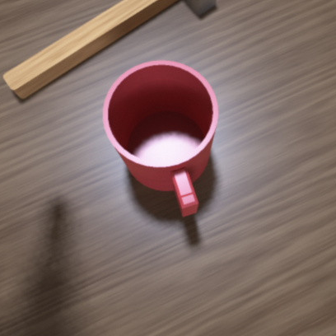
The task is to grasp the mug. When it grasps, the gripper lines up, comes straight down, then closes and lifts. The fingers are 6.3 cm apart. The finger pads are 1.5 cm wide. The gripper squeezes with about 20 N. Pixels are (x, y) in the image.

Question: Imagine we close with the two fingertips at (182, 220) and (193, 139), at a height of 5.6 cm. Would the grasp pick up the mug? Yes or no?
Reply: Yes
